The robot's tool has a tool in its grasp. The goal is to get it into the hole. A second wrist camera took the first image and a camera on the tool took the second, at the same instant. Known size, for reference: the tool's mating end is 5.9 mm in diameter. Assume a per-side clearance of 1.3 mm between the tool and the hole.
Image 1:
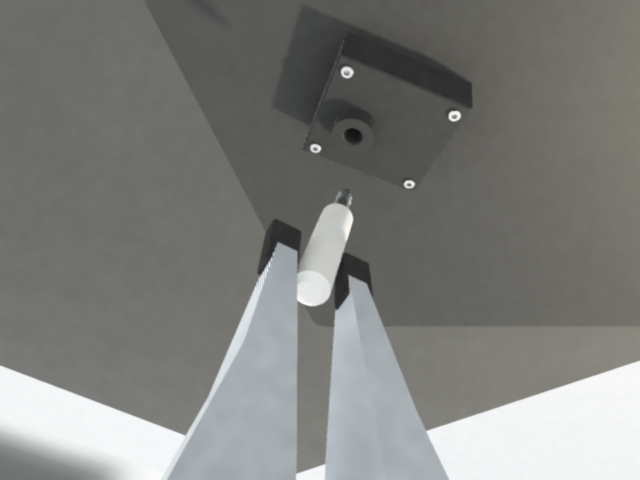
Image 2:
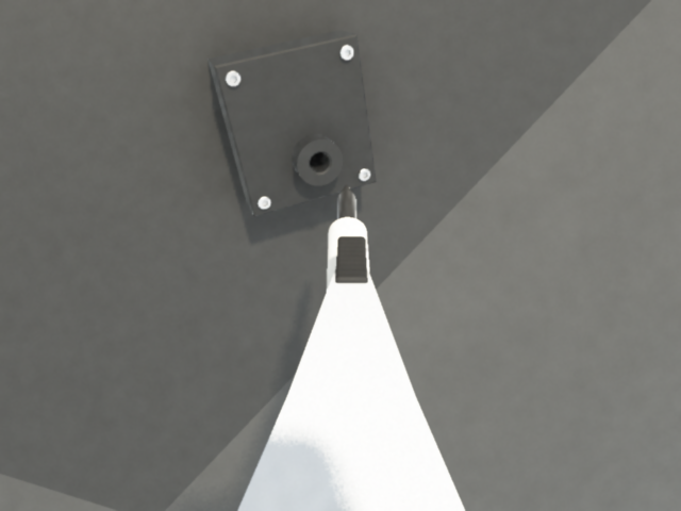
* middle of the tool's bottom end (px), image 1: [347, 189]
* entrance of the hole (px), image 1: [352, 136]
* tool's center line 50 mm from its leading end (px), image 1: [326, 246]
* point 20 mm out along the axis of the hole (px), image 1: [346, 165]
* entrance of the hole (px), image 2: [320, 163]
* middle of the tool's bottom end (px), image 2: [346, 185]
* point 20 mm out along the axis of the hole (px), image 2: [336, 179]
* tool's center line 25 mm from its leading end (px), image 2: [347, 227]
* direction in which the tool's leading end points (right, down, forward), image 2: [0.00, -0.61, 0.79]
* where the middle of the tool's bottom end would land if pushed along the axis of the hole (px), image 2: [317, 156]
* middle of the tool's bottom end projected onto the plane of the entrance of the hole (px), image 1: [358, 137]
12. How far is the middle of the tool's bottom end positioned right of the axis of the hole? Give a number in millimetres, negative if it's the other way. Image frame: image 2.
-1.1
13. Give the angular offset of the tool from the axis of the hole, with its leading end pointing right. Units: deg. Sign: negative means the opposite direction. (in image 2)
18
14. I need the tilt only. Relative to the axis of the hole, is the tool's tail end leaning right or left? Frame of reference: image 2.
left
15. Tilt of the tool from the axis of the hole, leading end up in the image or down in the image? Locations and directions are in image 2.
up
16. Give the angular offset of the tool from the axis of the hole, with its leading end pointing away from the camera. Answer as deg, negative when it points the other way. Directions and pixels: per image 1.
21
